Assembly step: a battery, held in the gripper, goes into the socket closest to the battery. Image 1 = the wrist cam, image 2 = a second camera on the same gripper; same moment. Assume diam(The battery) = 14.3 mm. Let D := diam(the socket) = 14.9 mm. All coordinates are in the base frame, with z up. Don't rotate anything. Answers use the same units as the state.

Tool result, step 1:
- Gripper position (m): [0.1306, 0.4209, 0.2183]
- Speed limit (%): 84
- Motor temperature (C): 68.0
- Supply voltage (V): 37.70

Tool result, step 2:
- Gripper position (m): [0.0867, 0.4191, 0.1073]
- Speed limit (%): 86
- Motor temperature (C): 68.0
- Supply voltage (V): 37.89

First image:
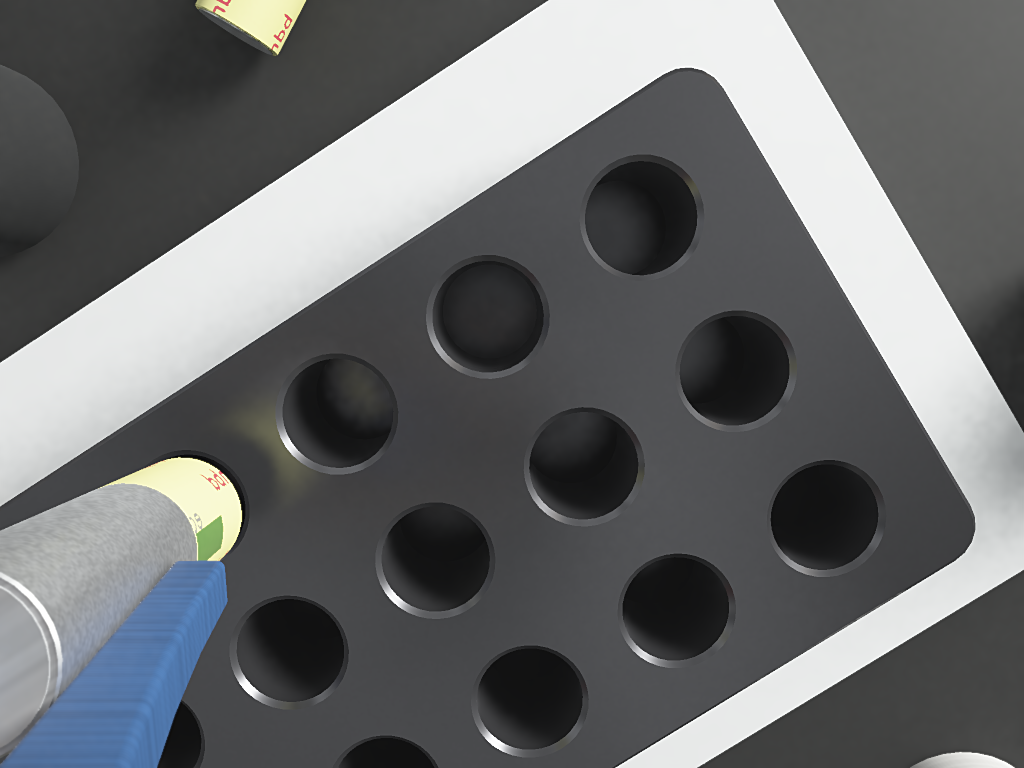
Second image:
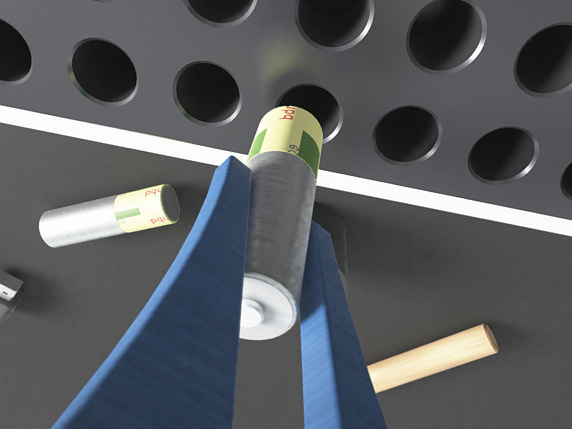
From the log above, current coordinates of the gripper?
[0.0867, 0.4191, 0.1073]

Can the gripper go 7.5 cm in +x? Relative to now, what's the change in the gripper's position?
[0.0750, 0.0000, 0.0000]
